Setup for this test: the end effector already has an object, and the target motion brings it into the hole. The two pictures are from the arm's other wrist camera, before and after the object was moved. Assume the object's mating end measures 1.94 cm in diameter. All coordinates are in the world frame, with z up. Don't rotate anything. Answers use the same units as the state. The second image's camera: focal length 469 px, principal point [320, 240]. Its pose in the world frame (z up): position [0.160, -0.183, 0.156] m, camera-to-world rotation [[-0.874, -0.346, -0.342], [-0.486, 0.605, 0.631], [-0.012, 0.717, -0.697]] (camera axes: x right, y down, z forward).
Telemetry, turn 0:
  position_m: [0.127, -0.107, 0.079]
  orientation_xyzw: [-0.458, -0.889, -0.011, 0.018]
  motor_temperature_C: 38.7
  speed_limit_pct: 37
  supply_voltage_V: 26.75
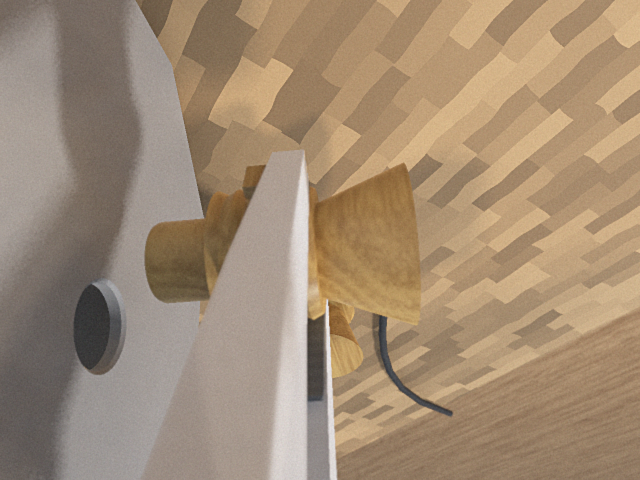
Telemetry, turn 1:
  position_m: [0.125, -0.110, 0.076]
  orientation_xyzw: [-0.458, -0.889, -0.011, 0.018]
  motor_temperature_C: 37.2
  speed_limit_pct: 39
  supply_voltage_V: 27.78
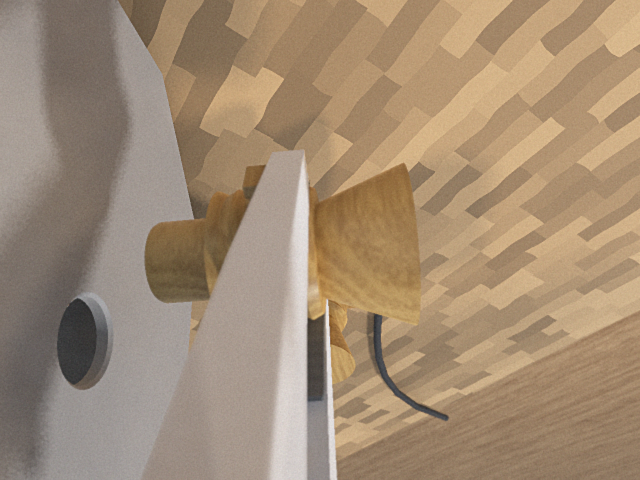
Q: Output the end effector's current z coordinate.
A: 0.076 m
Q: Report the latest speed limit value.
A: 39%
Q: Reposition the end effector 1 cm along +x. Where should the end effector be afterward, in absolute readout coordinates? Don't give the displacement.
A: [0.135, -0.110, 0.076]
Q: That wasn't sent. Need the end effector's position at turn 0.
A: [0.127, -0.107, 0.079]
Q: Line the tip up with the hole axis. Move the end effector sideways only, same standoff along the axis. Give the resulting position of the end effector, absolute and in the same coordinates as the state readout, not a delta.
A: [0.120, -0.103, 0.091]
